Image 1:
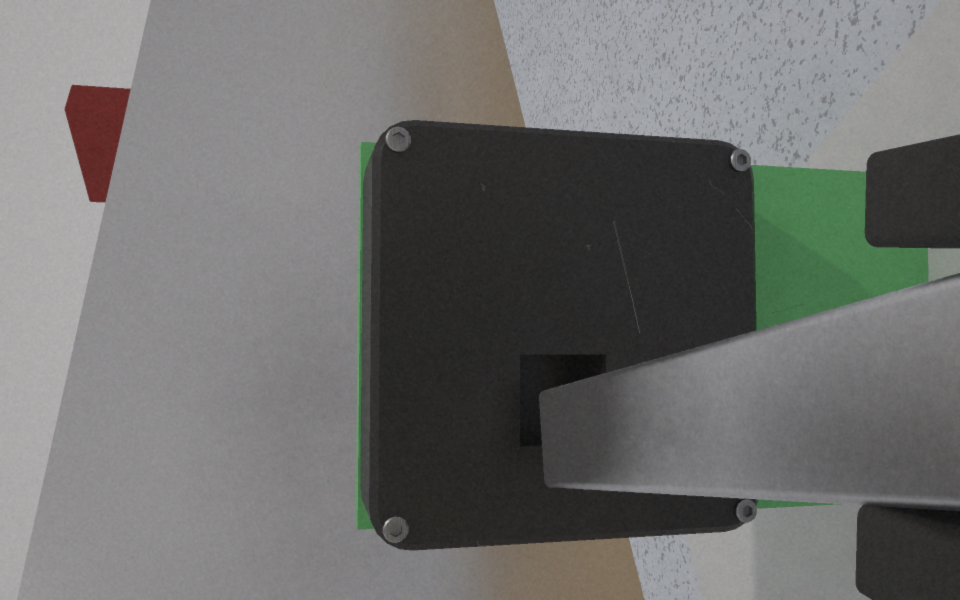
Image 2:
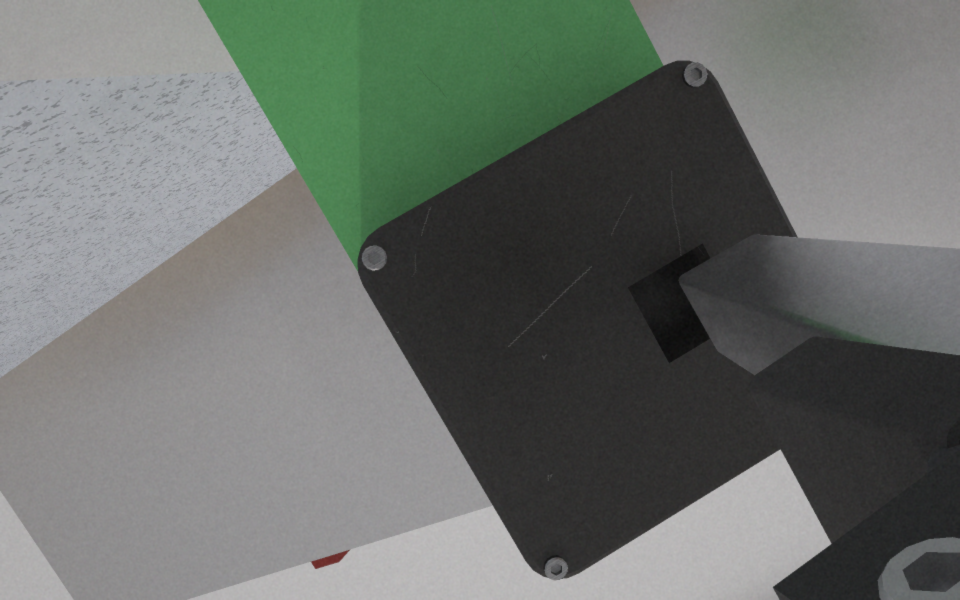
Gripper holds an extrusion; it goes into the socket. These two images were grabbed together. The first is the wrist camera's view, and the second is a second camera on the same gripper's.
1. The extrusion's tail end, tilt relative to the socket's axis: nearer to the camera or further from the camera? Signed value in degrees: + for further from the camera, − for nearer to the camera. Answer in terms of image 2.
-8
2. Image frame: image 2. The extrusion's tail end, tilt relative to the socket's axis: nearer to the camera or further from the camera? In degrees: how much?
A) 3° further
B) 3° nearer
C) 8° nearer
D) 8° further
C
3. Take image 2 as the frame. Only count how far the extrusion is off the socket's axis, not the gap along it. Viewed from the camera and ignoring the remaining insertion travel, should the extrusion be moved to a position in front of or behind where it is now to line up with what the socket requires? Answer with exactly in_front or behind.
in_front
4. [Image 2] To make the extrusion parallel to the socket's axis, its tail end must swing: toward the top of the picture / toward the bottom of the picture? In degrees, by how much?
up, 4°
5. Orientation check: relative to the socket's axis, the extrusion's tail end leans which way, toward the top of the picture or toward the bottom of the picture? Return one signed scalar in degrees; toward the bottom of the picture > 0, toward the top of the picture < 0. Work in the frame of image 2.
+4
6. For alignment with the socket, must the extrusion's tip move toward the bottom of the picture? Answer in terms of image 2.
yes
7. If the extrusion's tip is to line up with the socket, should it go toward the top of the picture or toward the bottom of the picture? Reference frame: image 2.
down
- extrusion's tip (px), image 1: x=586, y=436
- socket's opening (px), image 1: x=563, y=399
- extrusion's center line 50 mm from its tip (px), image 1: x=714, y=423
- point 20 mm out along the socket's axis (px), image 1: x=595, y=406
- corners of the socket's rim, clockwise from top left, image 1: x=520, y=354, x=605, y=354, x=606, y=444, x=520, y=446
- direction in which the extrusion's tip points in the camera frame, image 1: [-0.26, 0.20, 0.94]
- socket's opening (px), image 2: x=685, y=303
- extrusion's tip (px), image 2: x=738, y=294
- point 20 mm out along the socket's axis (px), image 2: x=721, y=309
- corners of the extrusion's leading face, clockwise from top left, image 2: x=676, y=278, x=757, y=231, x=801, y=310, x=720, y=355
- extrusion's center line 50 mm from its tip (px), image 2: x=831, y=325
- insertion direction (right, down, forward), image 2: [-0.12, -0.06, 0.99]
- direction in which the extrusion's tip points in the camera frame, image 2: [0.04, -0.11, 0.99]
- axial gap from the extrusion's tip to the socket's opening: 1.54 cm
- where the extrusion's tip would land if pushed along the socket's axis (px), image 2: x=710, y=290
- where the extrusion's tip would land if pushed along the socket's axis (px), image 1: x=562, y=428
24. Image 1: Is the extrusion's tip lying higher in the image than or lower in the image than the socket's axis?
lower
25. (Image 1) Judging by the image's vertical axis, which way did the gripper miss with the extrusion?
Down
